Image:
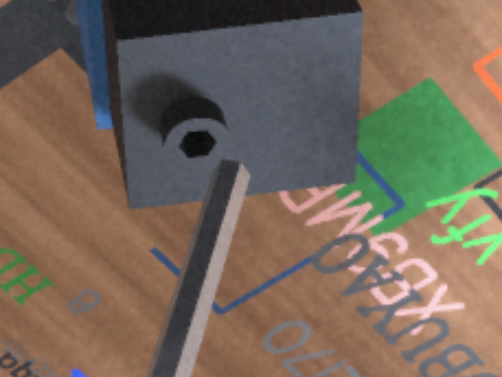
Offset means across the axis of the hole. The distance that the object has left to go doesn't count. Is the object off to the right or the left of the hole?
It's off to the right.
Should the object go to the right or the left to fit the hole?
It should go to the left.
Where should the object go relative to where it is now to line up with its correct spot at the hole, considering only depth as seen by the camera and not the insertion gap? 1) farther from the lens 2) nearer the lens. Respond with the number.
1
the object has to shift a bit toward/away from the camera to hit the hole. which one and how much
away, 4.6 mm
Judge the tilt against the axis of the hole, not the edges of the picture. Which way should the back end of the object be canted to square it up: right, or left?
It should be canted right.
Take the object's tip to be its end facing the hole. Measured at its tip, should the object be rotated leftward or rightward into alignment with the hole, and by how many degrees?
Leftward, 23°
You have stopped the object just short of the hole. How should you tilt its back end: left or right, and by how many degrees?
Right, 23°
